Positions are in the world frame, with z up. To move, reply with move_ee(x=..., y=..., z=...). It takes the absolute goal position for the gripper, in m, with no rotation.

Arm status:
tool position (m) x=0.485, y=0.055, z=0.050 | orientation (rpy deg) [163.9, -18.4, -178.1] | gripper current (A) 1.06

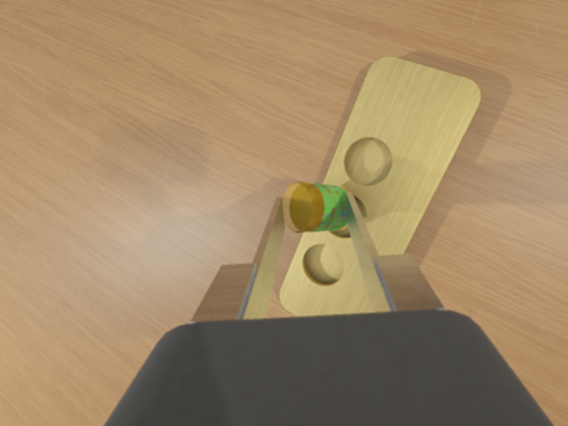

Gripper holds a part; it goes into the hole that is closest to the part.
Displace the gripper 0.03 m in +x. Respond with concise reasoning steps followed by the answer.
Now at x=0.485, y=0.055, z=0.050
Move by x=0.030, y=0.000, z=0.000
x: 0.485 + 0.030 = 0.515
y: 0.055 + 0.000 = 0.055
z: 0.050 + 0.000 = 0.050
=> move_ee(x=0.515, y=0.055, z=0.050)
